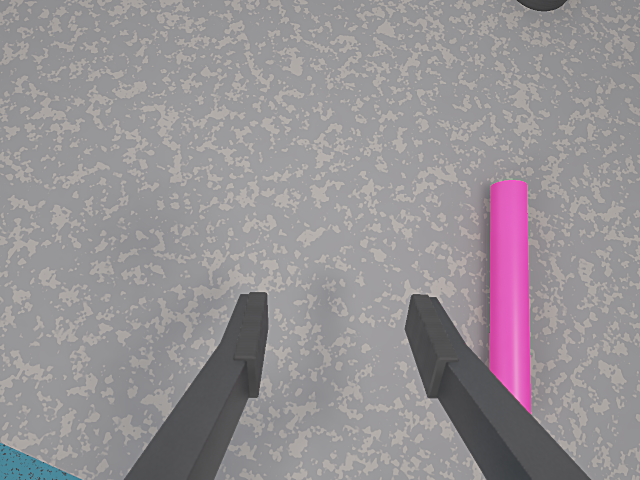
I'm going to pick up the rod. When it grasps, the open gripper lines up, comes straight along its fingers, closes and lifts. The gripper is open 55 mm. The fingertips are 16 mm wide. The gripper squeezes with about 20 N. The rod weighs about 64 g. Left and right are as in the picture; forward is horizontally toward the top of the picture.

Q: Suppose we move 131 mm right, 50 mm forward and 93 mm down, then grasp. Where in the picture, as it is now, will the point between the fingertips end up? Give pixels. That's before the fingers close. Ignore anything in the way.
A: (512, 239)

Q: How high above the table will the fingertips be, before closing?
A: 16 mm

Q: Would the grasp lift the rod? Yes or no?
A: Yes

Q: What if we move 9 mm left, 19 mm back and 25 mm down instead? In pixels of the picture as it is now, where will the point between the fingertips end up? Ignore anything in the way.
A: (312, 355)

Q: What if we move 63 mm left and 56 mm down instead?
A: (213, 312)

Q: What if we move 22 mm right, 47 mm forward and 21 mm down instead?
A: (379, 212)

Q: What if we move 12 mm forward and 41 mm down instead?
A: (330, 288)

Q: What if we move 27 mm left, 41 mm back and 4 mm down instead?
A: (267, 423)

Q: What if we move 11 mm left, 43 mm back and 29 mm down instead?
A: (309, 410)

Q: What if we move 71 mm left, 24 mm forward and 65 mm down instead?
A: (203, 270)

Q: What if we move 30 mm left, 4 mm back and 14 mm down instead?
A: (265, 322)
